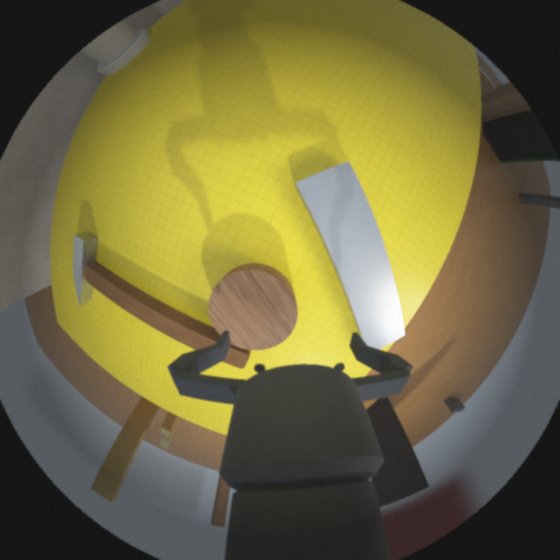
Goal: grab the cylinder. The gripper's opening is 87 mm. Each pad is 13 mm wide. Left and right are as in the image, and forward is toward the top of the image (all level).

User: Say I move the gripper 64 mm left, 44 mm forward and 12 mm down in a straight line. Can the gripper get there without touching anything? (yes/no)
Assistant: yes
